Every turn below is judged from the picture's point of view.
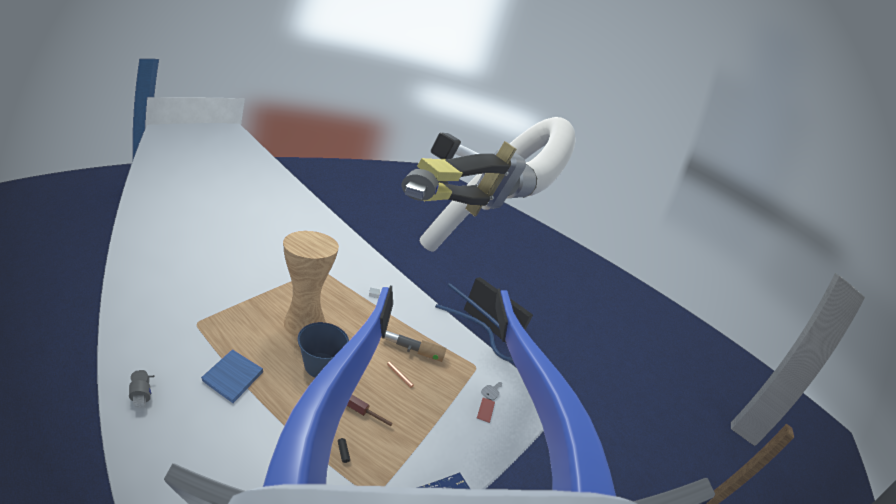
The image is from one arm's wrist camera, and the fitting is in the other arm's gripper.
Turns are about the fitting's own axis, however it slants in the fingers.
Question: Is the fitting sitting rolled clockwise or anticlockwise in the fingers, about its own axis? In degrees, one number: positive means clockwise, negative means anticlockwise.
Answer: -12

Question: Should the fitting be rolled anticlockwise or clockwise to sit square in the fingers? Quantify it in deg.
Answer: clockwise, 12 degrees
